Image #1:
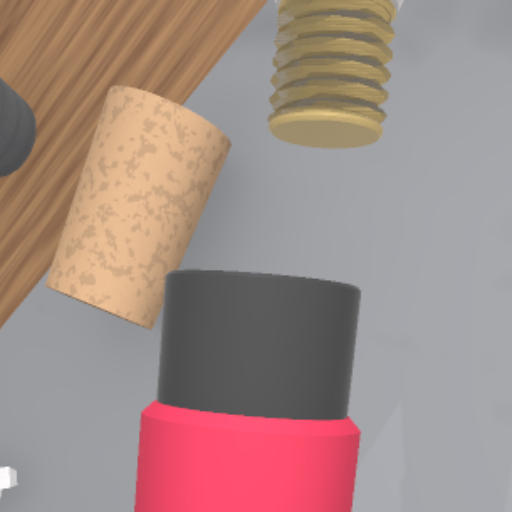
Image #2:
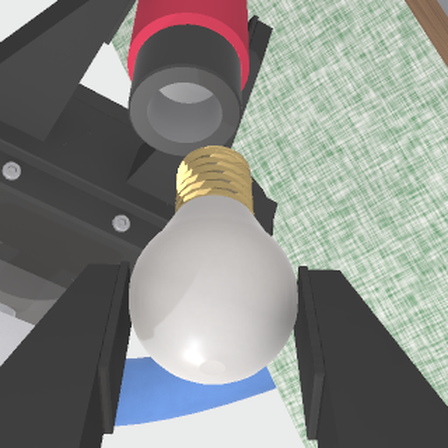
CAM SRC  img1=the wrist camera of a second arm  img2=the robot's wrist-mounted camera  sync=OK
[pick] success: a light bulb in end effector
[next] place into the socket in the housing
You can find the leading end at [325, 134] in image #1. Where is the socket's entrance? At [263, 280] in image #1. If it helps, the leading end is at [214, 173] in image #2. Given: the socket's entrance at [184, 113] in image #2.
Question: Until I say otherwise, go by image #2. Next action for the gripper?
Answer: Shift the light bulb 5.4 mm left. Then slide it straight in.
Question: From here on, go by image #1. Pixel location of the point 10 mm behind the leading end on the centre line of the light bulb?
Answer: [334, 28]
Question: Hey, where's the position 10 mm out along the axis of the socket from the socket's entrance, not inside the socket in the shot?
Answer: [272, 177]
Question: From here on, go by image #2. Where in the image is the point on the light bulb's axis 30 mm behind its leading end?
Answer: [212, 322]
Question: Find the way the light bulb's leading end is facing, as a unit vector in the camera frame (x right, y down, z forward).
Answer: [0.03, -0.68, 0.73]
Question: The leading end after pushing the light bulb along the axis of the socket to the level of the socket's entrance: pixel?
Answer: [215, 116]
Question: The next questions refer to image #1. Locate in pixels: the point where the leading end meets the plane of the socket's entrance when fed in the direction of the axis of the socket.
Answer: [309, 285]
